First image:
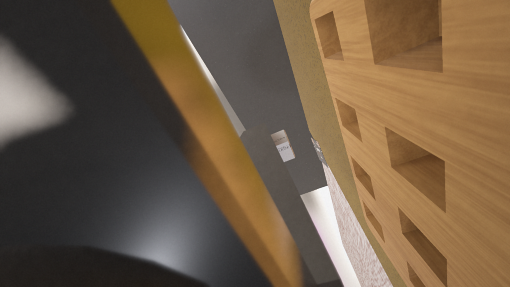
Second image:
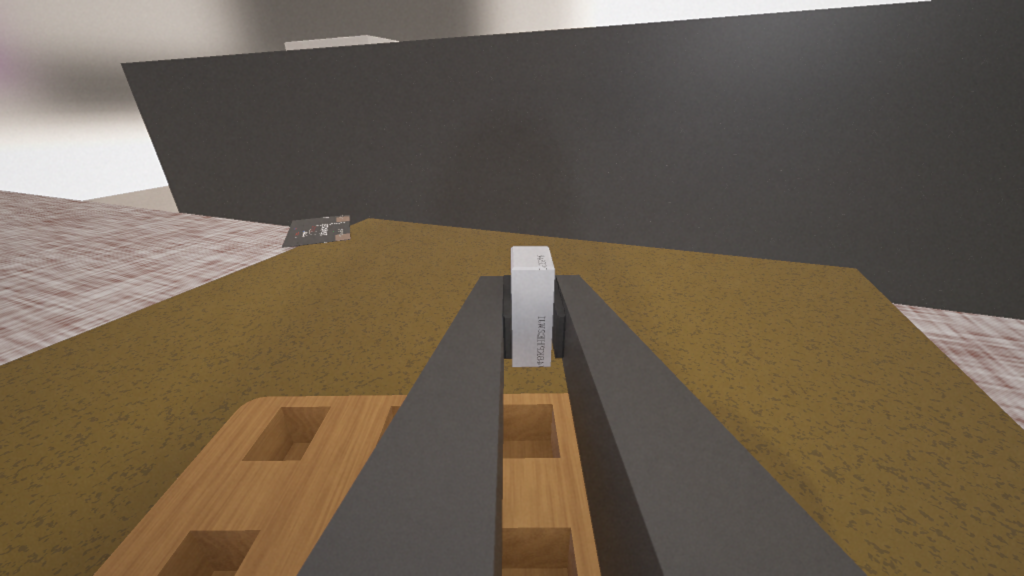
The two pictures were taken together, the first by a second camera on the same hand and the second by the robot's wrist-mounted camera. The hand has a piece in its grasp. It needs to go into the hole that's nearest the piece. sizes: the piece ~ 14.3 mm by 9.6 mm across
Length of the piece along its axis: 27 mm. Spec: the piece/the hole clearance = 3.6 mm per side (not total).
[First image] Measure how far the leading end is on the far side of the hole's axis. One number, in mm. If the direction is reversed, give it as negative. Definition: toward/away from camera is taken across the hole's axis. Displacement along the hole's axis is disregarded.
-1.1

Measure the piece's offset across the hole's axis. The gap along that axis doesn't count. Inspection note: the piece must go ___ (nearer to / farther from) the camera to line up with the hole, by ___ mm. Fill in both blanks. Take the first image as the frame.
Farther from, 1.1 mm

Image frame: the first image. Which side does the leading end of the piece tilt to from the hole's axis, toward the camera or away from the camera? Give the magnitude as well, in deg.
0 deg

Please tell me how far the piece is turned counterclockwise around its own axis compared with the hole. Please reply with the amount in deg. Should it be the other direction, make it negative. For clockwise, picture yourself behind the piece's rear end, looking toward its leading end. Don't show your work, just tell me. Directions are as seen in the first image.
0

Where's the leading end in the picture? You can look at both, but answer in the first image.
(289, 142)

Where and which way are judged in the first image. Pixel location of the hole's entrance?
(347, 118)

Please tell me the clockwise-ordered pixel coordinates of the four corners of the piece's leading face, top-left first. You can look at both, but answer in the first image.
(284, 130), (290, 143), (295, 156), (289, 141)

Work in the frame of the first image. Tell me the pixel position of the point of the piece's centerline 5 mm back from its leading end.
(280, 146)

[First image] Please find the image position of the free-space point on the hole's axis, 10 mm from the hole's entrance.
(327, 126)

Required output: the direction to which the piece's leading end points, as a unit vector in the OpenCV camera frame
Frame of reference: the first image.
[0.91, -0.37, -0.18]

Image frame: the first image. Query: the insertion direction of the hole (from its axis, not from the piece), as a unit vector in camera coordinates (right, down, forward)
[0.91, -0.37, -0.18]

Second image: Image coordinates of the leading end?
(530, 351)

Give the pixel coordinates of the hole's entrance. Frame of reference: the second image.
(528, 429)

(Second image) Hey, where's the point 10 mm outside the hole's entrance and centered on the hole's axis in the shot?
(529, 403)

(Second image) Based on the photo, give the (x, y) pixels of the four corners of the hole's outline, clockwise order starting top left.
(501, 404), (552, 404), (560, 457), (500, 458)

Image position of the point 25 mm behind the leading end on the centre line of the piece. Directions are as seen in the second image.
(531, 265)

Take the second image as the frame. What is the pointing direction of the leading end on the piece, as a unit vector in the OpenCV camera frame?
[0.01, 0.90, 0.44]

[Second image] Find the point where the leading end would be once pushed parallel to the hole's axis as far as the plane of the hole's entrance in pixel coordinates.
(529, 432)

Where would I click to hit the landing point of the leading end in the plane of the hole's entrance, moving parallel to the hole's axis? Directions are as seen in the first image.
(349, 119)

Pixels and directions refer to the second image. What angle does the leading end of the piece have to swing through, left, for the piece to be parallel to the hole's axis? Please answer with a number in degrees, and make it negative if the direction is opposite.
0
